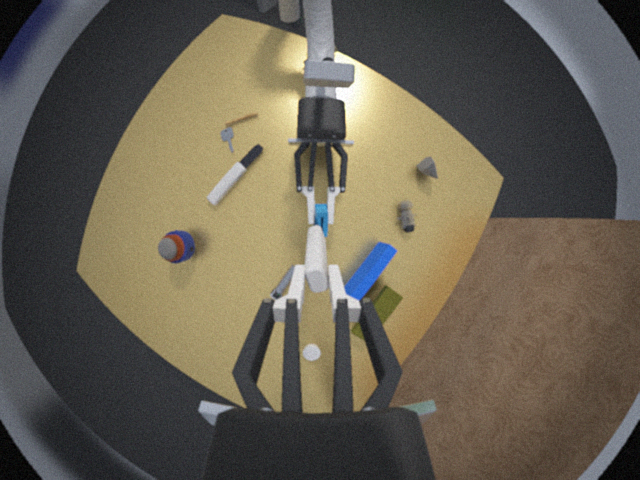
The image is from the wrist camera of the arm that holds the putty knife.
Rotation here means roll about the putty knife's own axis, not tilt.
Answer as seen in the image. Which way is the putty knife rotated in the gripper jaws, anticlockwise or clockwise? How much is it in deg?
18° anticlockwise
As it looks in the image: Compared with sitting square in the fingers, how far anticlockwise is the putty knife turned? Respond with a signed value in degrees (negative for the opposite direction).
18
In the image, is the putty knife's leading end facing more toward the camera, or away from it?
away
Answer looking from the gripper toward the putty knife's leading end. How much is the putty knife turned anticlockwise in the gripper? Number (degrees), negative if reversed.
18
